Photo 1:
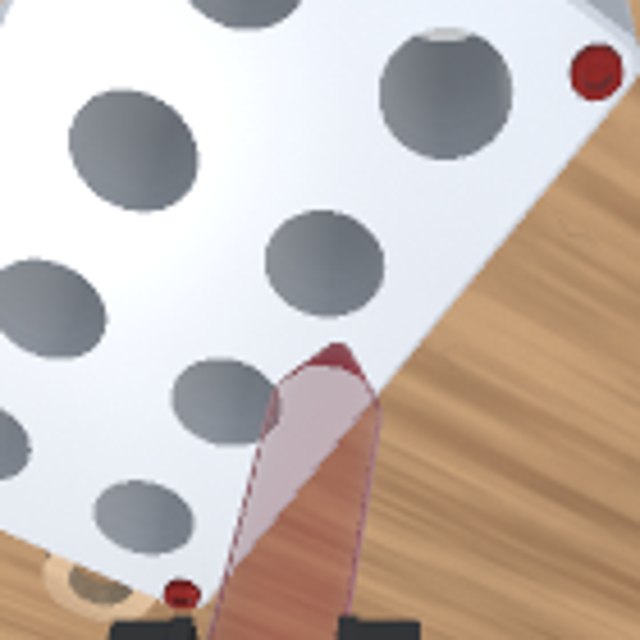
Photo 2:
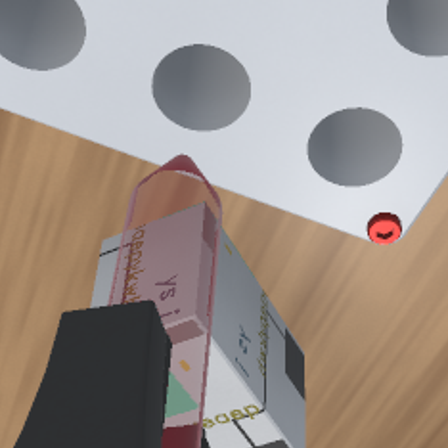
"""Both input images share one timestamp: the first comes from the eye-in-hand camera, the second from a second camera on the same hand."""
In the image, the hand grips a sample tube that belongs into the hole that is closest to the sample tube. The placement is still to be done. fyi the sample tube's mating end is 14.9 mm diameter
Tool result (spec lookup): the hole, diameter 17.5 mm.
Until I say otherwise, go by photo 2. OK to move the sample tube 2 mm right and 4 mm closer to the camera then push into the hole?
Not yet. Tilt the sample tube's tail end 4° farther from the camera, pivoting on its tip. Then make that move, and push it straight in.
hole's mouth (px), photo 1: [324, 265]
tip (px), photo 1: [338, 353]
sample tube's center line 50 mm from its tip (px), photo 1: [282, 618]
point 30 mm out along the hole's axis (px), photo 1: [310, 392]
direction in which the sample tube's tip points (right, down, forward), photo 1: [0.09, -0.73, 0.67]
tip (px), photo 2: [182, 164]
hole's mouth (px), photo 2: [201, 89]
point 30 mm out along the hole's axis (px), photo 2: [190, 195]
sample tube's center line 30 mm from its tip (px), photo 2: [165, 275]
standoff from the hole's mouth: 17 mm
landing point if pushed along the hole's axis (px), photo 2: [189, 105]
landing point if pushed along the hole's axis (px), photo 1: [345, 283]
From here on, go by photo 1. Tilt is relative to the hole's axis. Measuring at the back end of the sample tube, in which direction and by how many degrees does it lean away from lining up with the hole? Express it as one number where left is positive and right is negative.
+4°
